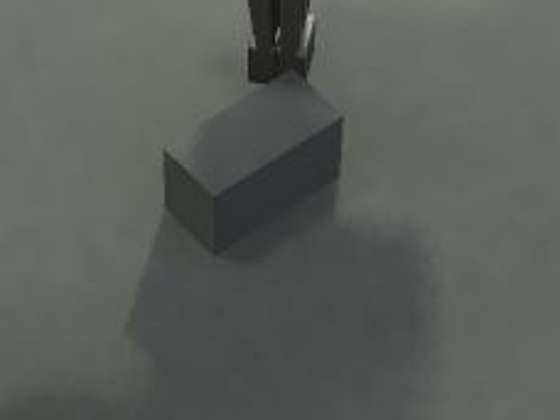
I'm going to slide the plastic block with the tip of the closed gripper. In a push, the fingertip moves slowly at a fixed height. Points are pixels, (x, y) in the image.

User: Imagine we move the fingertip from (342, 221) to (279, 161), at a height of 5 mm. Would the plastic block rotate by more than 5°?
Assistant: Yes.
